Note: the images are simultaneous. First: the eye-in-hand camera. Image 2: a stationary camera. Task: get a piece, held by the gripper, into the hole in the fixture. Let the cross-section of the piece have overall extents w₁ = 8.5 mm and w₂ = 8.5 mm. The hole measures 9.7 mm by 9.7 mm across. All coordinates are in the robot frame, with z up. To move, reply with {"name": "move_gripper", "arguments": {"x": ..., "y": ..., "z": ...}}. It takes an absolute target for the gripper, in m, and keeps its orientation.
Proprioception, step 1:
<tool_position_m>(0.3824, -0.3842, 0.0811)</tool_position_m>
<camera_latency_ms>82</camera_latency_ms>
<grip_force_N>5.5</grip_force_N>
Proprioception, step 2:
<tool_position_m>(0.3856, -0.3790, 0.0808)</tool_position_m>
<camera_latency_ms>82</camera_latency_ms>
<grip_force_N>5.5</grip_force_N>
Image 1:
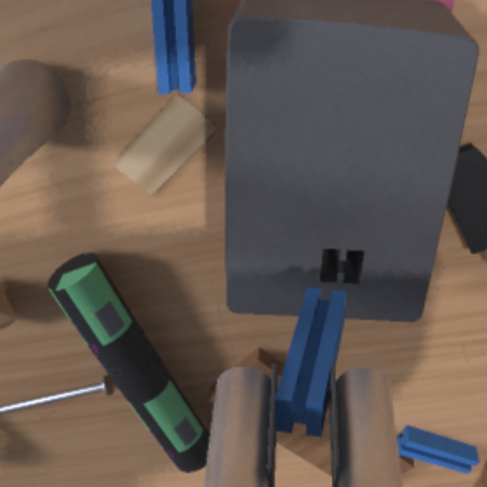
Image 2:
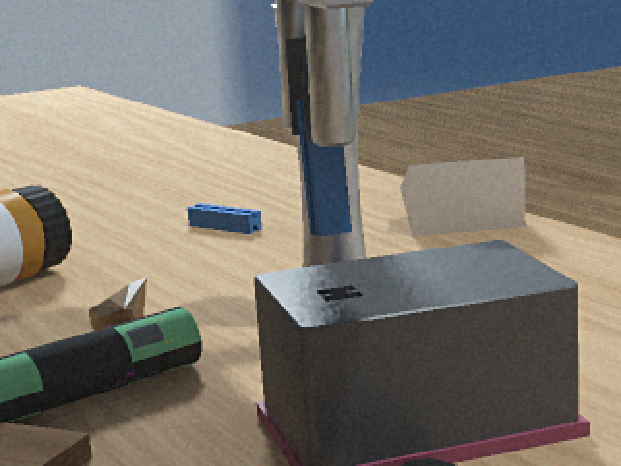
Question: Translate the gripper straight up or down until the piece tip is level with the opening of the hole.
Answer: {"name": "move_gripper", "arguments": {"x": 0.3856, "y": -0.3790, "z": 0.0658}}
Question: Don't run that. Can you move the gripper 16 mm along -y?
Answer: {"name": "move_gripper", "arguments": {"x": 0.3856, "y": -0.3950, "z": 0.0808}}
